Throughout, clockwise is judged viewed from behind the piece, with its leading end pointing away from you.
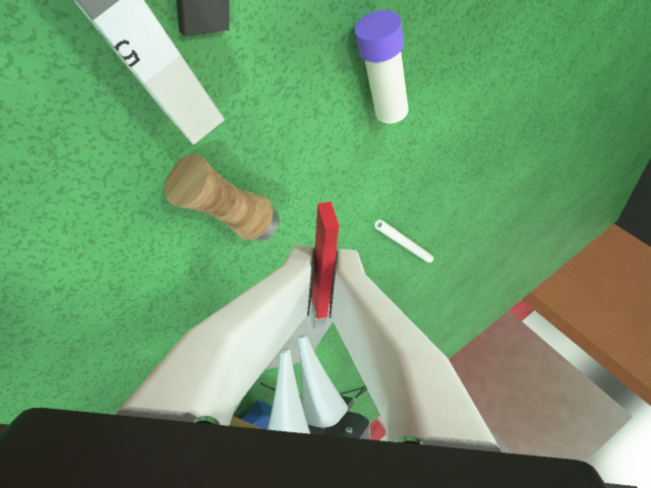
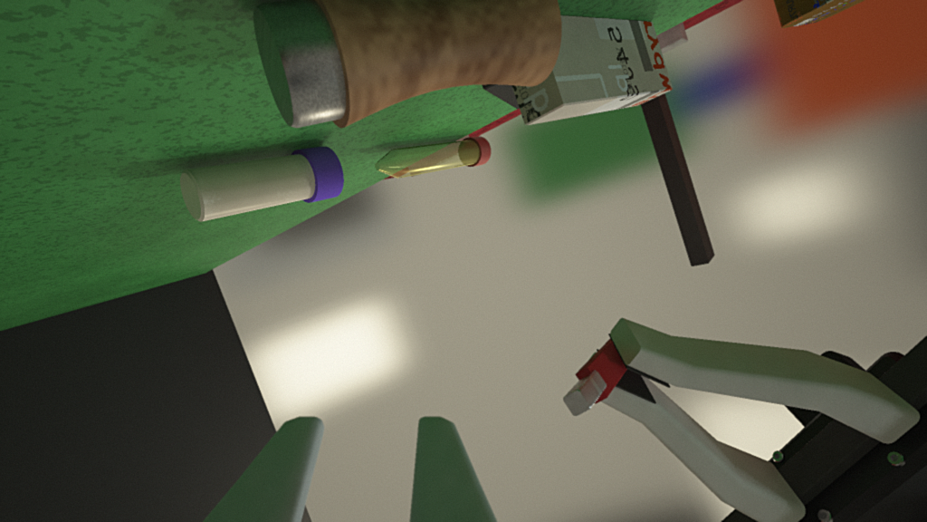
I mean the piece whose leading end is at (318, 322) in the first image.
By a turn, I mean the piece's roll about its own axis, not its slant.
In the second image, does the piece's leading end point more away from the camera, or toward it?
toward
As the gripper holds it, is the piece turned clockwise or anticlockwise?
anticlockwise
